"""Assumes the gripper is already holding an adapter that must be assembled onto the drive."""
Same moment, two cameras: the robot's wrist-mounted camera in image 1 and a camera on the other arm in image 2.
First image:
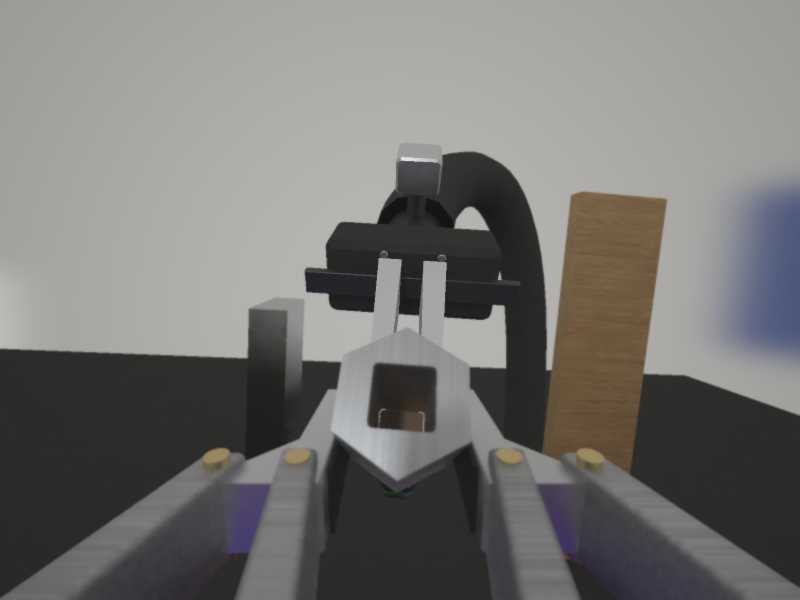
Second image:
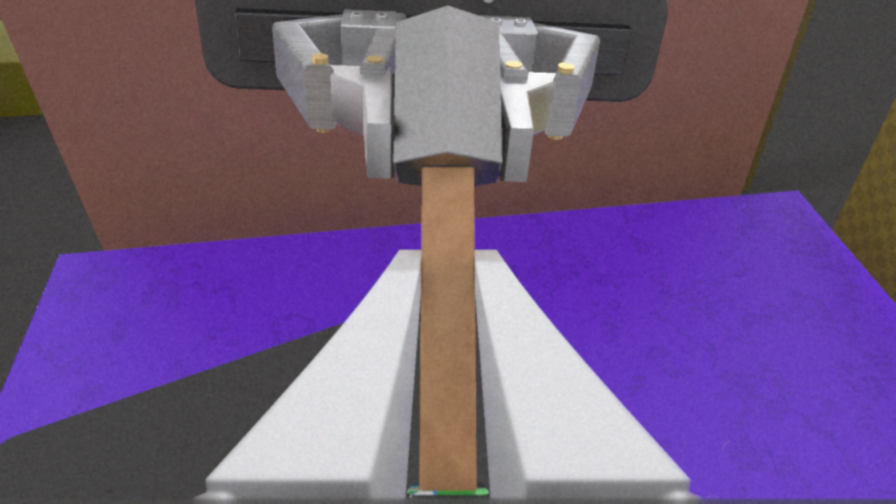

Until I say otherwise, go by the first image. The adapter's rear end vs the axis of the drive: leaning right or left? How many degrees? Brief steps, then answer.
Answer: Leading end at [400, 433]
30 mm back along its center line: [402, 406]
If it were straight, that would be at [402, 406]
The difference has a component of 0.0 px left
At about 4.66 px/mm, that's 0.0 / 4.66 = 0.0 mm
Its rear end leans asin(0.0 / 30) = 0° that way
Answer: 0 degrees
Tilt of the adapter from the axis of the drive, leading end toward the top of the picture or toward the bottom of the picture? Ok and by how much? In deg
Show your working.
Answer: Leading end at [400, 433]
30 mm back along its center line: [402, 406]
If it were straight, that would be at [402, 406]
The difference has a component of 0.0 px toward the bottom of the picture
At about 4.69 px/mm, that's 0.0 / 4.69 = 0.0 mm
Its rear end leans asin(0.0 / 30) = 0° that way
Answer: 0 degrees
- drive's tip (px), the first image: [400, 433]
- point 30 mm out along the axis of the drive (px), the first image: [402, 406]
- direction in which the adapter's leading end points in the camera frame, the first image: [0.00, 0.50, 0.87]
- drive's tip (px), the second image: [447, 175]
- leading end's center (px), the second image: [447, 173]
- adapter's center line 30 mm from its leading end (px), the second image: [447, 64]
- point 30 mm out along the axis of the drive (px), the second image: [447, 66]
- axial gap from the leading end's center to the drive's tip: 0.6 mm
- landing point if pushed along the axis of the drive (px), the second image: [447, 175]
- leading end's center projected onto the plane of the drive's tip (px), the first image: [400, 434]
